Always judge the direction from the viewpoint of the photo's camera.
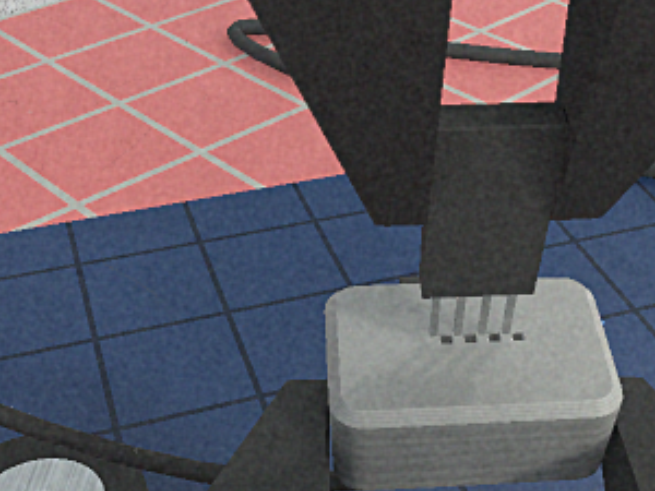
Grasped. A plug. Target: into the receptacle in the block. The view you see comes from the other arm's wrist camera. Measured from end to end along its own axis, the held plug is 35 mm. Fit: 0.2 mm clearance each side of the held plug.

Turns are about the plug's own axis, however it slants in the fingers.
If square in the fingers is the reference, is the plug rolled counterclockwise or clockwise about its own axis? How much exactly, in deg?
0.0°
